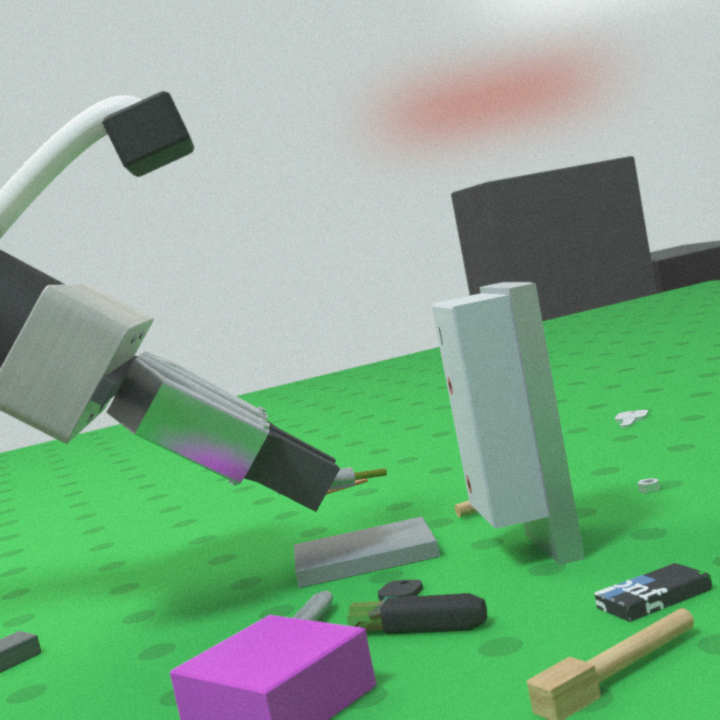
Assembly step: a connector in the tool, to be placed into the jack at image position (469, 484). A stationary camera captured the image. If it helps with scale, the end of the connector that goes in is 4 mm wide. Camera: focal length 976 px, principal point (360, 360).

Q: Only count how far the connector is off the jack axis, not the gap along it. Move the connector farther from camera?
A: No
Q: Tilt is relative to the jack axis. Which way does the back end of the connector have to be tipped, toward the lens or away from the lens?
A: Away from the lens
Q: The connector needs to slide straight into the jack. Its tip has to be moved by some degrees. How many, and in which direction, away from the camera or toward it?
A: 12.1 degrees, toward the camera.
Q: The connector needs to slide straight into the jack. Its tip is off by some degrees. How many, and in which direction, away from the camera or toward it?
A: 12.1 degrees, away from the camera.
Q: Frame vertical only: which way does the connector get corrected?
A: Toward the bottom
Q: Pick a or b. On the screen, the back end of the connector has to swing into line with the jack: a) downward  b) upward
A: a
